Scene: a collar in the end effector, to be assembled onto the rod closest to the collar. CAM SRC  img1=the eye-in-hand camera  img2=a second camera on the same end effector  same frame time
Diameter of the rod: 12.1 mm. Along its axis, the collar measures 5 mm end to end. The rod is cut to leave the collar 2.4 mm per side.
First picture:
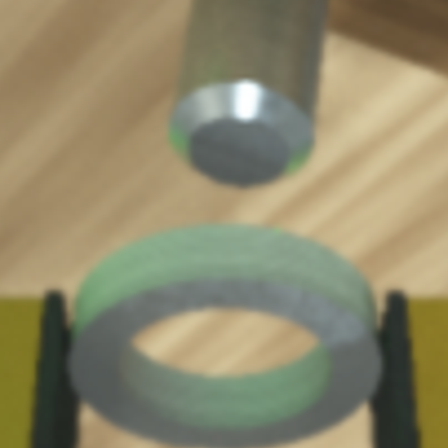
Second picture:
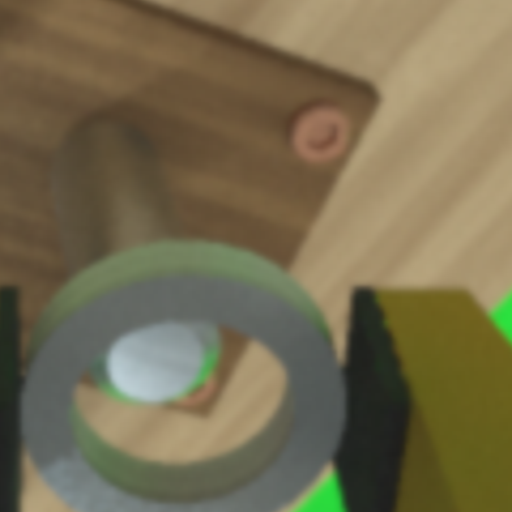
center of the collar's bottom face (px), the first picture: (225, 317)
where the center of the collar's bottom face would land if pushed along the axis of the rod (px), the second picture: (155, 297)
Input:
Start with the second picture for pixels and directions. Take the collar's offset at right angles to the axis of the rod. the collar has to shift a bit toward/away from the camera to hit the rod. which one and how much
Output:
away, 6 mm
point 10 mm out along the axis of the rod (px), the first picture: (225, 246)
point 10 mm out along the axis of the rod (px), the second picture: (174, 429)
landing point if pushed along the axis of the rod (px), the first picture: (240, 207)
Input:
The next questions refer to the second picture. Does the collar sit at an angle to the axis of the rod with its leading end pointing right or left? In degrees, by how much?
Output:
right, 6°
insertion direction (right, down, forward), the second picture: [-0.11, -0.58, 0.81]
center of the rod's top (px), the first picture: (238, 153)
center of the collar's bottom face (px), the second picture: (178, 377)
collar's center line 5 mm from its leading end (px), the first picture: (225, 368)
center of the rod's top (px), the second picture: (156, 361)
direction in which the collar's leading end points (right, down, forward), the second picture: [0.00, -0.57, 0.82]
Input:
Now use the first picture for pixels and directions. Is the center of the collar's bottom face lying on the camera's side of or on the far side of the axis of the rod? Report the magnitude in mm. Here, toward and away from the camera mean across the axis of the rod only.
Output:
far side, 7 mm
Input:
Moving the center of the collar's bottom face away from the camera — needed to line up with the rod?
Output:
no
